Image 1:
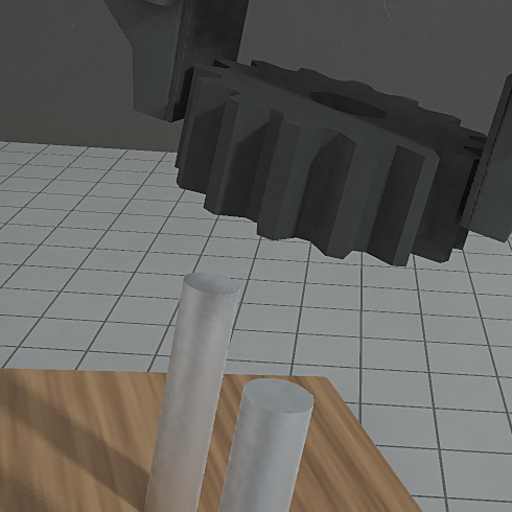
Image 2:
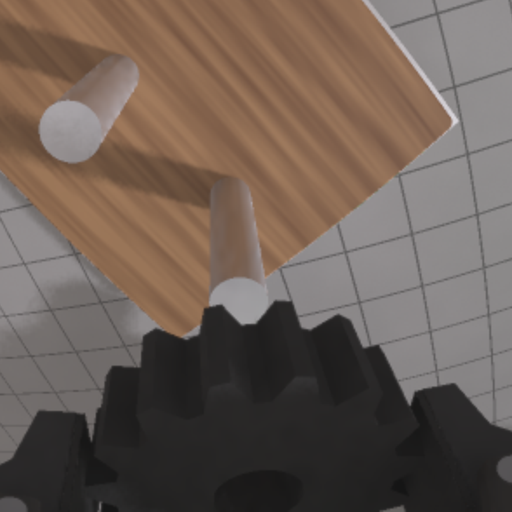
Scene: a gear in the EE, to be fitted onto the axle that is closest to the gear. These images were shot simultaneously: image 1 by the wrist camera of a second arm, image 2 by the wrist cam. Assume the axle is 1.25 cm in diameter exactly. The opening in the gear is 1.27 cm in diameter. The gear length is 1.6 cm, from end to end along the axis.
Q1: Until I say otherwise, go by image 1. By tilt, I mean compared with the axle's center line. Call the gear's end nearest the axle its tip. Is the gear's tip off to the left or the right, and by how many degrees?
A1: The left, 3°

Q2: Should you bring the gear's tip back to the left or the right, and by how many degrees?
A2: The right, 3°

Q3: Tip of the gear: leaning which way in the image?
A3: Left

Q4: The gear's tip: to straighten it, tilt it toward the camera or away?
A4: Toward, by 2°.
